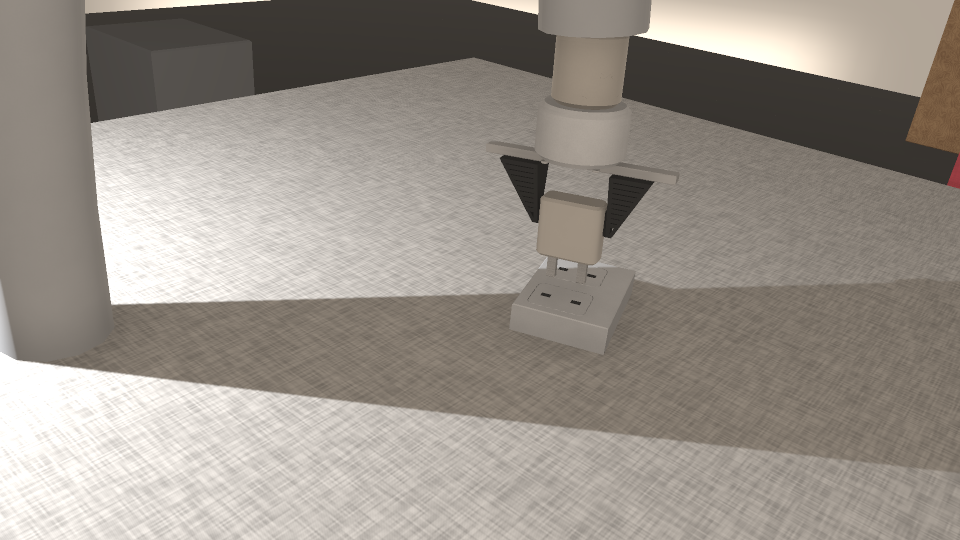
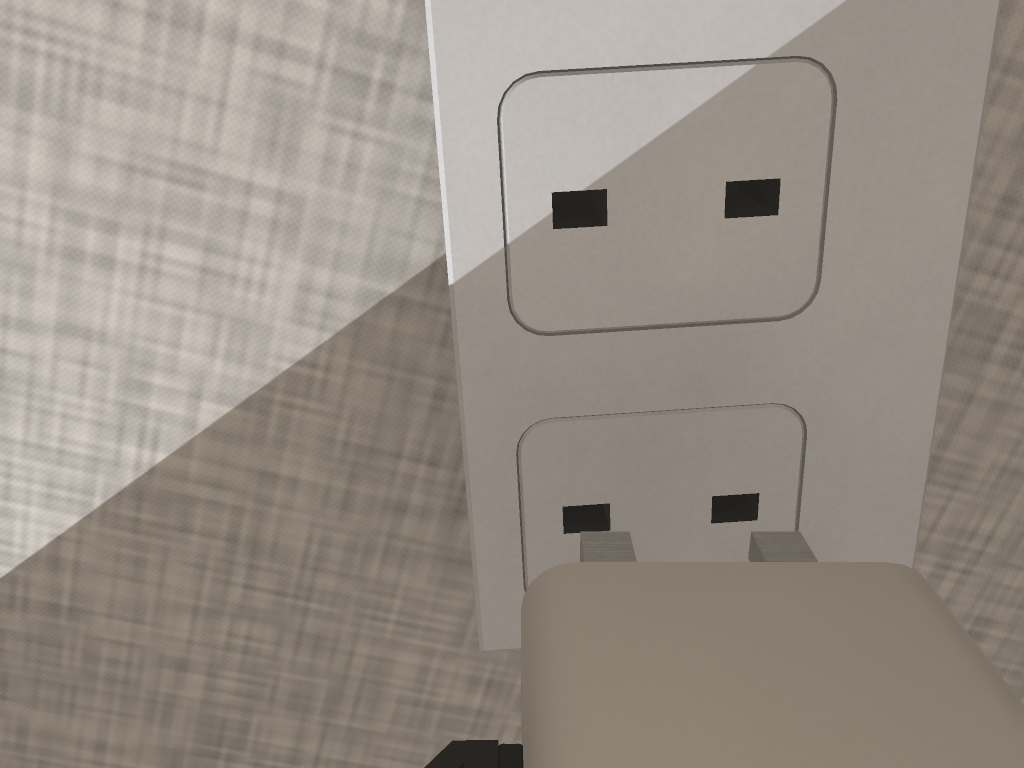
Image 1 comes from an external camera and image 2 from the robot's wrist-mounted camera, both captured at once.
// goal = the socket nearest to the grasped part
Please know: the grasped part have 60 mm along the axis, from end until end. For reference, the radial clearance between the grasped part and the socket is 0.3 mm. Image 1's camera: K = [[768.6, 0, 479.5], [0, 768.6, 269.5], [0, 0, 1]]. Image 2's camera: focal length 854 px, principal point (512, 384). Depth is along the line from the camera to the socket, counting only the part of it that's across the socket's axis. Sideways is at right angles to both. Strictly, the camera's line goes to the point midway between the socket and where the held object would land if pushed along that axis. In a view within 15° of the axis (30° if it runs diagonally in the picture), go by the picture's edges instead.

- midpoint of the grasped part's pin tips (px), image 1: (565, 279)
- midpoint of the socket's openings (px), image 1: (560, 298)
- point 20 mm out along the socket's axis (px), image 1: (564, 273)
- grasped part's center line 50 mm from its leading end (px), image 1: (573, 212)
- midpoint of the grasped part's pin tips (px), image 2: (688, 542)
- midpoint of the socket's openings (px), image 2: (661, 513)
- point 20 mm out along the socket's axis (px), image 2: (693, 597)
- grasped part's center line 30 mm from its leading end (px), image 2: (747, 707)
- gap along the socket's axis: 14.0 mm
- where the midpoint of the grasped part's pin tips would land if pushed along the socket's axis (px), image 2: (665, 489)
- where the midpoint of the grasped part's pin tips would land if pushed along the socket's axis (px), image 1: (563, 296)
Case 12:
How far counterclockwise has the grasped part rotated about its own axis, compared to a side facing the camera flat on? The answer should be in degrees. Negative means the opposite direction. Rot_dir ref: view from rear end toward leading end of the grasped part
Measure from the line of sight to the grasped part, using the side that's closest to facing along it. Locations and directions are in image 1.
-16
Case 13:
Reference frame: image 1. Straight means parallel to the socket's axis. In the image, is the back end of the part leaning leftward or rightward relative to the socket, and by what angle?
Leftward, 2°
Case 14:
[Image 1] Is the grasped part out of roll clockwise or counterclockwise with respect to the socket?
clockwise
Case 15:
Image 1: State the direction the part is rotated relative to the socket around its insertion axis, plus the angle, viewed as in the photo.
clockwise, 3°
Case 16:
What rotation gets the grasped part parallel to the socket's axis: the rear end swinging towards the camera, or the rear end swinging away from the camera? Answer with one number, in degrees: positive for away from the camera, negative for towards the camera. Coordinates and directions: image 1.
-2
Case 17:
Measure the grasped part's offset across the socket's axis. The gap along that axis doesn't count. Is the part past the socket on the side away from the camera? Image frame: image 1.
Yes
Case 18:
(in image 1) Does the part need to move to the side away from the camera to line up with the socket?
No
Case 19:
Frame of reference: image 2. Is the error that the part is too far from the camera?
No
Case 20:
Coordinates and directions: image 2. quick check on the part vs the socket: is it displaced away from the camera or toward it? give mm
toward the camera, 3.6 mm
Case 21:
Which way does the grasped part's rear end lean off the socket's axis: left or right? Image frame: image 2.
left
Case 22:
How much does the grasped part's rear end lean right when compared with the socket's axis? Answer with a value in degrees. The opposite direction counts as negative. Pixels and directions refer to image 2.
-2
